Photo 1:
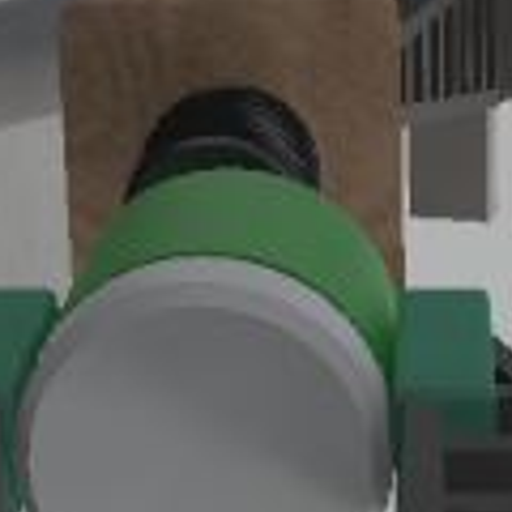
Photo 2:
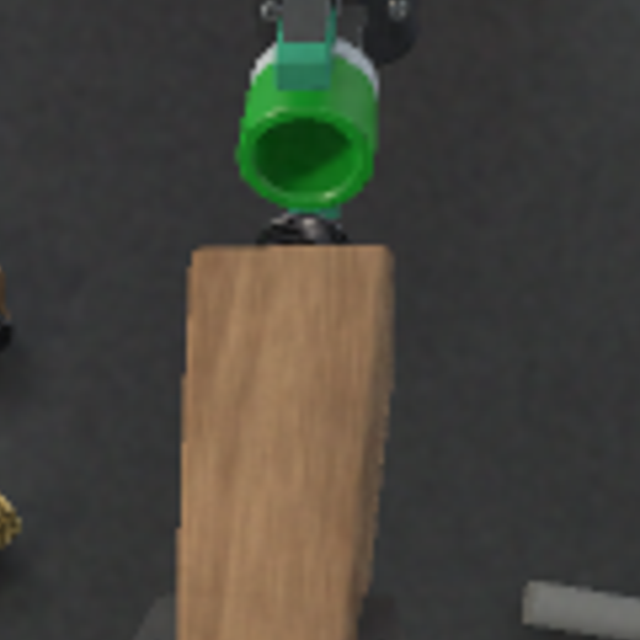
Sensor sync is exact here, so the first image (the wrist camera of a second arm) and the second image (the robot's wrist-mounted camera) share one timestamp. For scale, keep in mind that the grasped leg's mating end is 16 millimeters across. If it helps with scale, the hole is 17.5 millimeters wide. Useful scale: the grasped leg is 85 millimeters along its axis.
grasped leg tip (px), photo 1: (214, 229)
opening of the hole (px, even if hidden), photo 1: (234, 323)
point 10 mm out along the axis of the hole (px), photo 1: (245, 274)
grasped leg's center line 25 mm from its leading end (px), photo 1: (241, 136)
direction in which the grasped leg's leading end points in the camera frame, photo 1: [-0.08, 0.26, -0.96]
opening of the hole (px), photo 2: (305, 160)
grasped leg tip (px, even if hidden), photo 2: (302, 245)
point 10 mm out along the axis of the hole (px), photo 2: (301, 197)
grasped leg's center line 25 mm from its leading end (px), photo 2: (293, 356)
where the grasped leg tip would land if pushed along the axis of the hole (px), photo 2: (310, 174)
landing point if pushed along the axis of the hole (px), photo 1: (189, 315)
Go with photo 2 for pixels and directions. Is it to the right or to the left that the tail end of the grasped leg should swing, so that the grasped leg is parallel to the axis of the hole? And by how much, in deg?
1° left
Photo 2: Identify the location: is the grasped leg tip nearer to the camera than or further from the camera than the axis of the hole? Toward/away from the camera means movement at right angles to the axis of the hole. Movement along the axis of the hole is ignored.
further
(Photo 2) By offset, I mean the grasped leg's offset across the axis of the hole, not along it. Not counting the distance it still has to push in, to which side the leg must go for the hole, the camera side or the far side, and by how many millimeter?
To the camera side, 3.1 mm.
